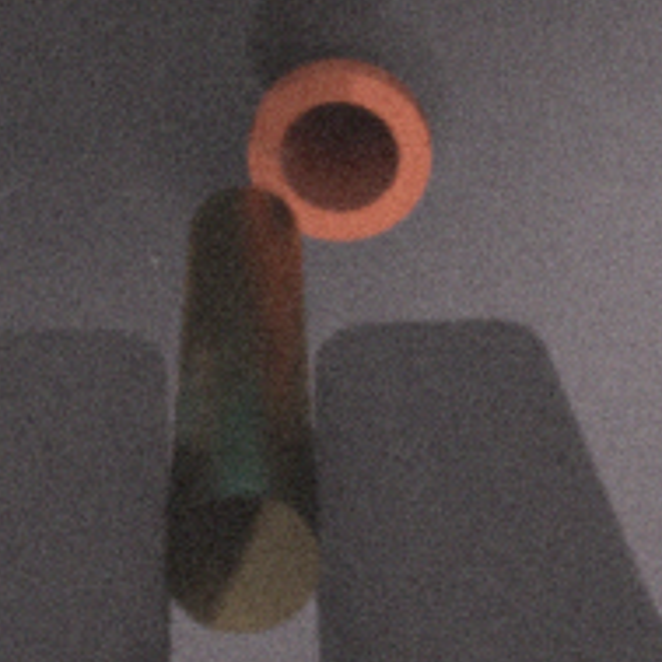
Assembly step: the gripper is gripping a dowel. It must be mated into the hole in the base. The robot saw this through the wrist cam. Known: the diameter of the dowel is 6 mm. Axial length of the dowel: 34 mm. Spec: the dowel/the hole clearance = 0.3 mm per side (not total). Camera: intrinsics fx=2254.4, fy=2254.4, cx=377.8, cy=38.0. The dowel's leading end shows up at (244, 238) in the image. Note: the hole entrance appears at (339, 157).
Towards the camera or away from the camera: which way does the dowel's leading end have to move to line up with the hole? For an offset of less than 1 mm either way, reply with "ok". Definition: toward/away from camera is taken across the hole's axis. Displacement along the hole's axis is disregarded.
towards

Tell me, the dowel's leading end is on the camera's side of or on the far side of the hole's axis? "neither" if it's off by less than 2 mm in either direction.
far side

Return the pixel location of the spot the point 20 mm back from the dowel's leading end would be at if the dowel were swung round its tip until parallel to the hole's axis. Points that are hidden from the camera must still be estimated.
(214, 433)

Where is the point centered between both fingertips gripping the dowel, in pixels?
(241, 462)

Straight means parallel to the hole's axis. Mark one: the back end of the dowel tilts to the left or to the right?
right

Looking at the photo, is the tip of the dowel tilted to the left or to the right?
To the left.

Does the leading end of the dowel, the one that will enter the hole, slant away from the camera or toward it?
away

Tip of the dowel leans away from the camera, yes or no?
Yes

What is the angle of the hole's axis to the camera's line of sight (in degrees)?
24 degrees

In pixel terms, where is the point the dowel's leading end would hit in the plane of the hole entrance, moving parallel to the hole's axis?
(249, 210)

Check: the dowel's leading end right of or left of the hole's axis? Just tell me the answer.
left
